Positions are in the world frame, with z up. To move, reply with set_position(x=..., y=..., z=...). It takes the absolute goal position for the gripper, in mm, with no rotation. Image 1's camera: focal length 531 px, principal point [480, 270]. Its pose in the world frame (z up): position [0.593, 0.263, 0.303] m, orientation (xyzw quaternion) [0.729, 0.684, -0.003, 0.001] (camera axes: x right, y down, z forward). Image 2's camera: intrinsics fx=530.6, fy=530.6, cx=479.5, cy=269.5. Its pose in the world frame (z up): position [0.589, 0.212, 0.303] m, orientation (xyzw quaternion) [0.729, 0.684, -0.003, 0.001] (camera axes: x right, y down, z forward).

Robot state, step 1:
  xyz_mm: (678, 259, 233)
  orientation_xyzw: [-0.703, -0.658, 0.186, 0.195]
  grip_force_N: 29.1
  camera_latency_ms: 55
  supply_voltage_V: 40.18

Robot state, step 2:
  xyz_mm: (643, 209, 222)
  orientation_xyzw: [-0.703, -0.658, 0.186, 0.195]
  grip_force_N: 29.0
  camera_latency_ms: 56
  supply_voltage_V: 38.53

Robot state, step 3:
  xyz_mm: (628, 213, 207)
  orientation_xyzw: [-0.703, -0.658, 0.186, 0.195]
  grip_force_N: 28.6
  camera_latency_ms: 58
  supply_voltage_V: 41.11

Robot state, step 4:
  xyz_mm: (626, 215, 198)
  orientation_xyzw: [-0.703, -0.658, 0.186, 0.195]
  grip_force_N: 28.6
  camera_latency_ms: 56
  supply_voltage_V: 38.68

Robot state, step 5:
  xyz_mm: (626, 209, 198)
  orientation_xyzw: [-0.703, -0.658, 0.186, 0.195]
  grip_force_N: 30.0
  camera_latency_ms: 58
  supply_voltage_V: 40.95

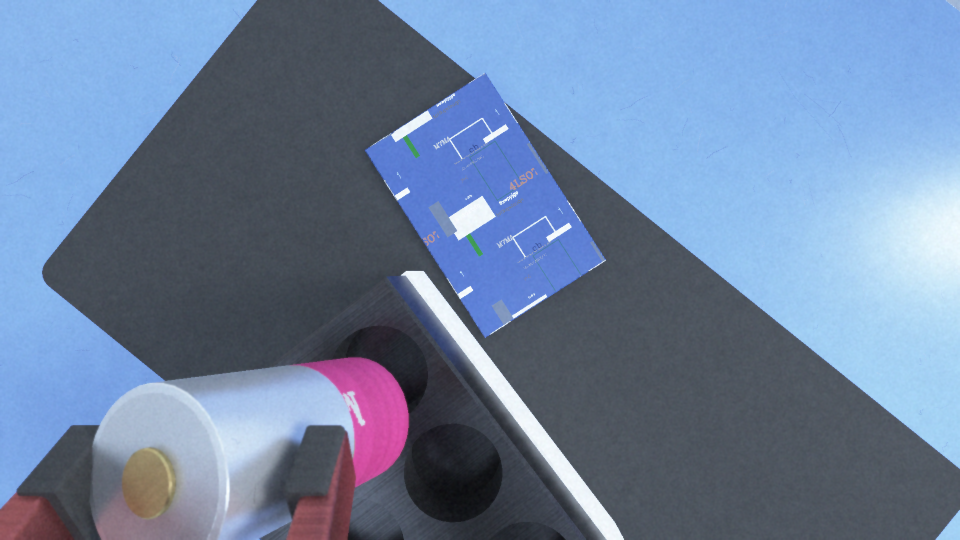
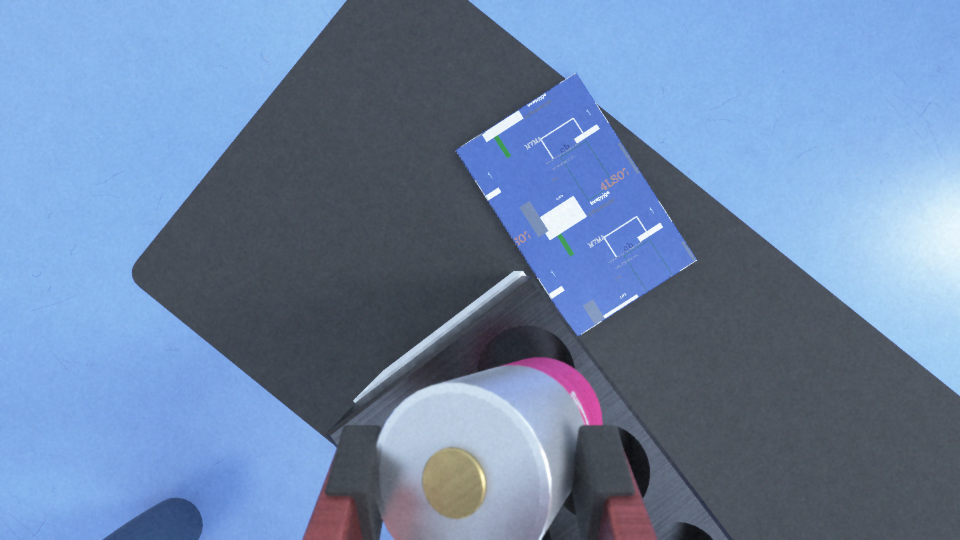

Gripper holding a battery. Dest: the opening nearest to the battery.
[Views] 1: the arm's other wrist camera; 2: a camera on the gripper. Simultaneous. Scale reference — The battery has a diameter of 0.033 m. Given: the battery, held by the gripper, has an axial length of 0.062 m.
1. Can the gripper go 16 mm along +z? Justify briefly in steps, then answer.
Now at (626, 209, 198)
Move by (0, 0, 16)
x: 626 + 0 = 626
y: 209 + 0 = 209
z: 198 + 16 = 214
Final answer: set_position(x=626, y=209, z=214)

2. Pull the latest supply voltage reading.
40.95 V
